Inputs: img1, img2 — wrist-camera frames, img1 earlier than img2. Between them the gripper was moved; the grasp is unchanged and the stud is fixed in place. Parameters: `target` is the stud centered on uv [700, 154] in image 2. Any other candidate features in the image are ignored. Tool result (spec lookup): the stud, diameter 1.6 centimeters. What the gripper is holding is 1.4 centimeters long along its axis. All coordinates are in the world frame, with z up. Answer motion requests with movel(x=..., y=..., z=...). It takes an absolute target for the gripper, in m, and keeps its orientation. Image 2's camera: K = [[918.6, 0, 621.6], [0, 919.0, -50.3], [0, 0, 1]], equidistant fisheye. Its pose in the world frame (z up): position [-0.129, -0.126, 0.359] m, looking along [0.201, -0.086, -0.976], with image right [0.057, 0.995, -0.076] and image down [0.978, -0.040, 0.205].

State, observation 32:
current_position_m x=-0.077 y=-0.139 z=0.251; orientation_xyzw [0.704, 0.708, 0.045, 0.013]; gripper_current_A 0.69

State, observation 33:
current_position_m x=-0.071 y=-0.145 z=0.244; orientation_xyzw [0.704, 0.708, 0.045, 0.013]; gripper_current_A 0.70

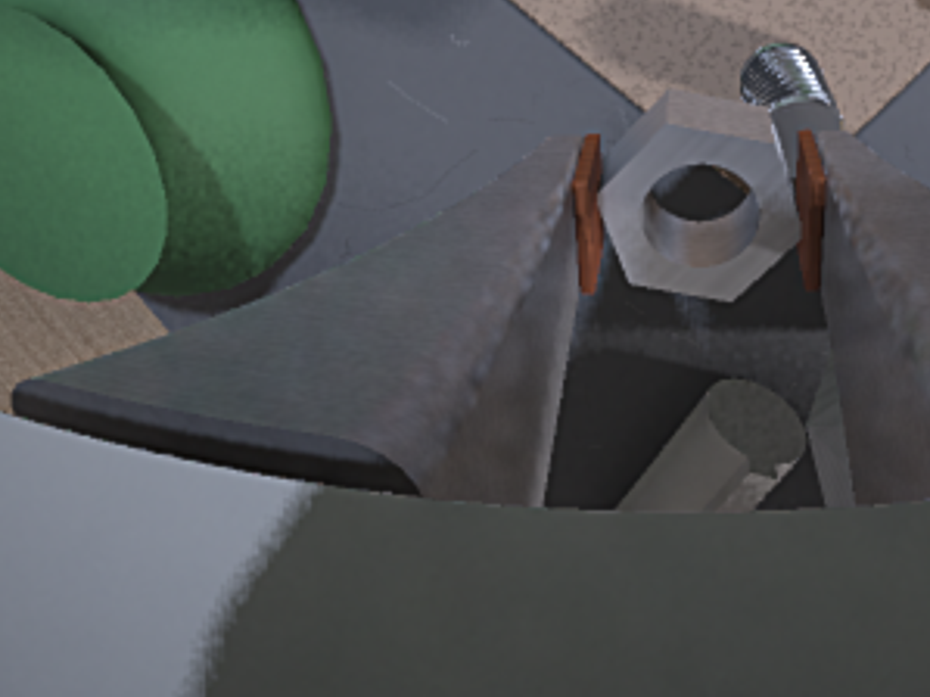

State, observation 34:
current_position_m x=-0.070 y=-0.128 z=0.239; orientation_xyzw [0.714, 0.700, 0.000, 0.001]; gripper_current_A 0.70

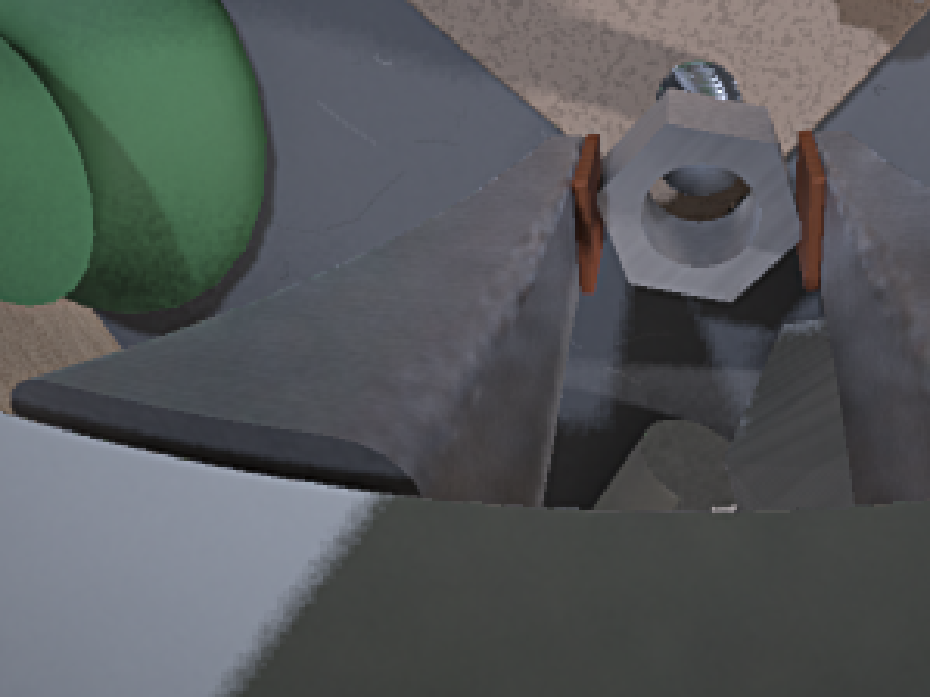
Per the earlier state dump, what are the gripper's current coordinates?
x=-0.070 y=-0.128 z=0.239
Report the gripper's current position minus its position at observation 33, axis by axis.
x=0.001 y=0.017 z=-0.005
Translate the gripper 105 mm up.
movel(x=-0.070, y=-0.128, z=0.344)
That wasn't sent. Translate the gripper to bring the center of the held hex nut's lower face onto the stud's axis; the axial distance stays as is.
movel(x=-0.070, y=-0.128, z=0.239)
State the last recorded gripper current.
0.70 A
